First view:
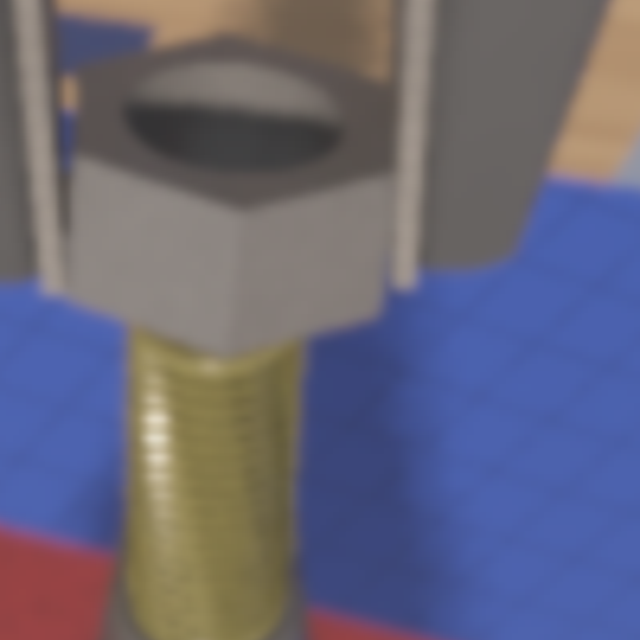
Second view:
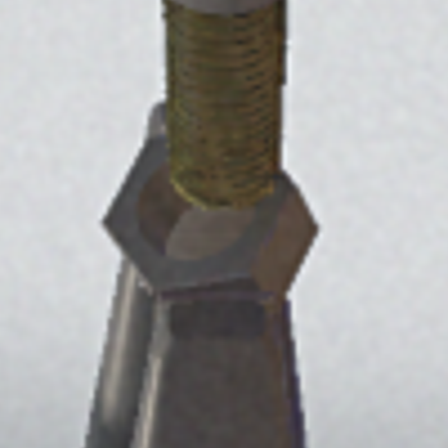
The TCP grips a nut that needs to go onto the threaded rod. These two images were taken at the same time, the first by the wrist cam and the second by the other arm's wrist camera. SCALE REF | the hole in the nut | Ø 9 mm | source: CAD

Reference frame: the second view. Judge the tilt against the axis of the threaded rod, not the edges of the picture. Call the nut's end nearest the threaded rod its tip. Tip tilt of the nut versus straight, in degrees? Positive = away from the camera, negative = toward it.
-5°
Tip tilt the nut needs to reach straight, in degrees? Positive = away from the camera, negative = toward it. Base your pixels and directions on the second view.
+5°
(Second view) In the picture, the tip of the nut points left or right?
left
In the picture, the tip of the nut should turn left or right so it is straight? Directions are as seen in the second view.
right
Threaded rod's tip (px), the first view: (216, 298)
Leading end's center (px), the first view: (219, 265)
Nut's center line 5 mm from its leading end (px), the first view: (230, 157)
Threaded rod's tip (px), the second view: (225, 167)
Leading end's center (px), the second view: (196, 203)
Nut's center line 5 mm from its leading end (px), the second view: (216, 235)
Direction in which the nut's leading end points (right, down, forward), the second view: [-0.30, -0.43, -0.85]
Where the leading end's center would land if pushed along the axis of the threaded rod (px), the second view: (195, 167)
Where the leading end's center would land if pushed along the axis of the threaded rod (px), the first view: (217, 334)
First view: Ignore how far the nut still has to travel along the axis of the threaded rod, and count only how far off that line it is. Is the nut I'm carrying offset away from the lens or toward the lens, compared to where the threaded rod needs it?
It's offset toward the lens.
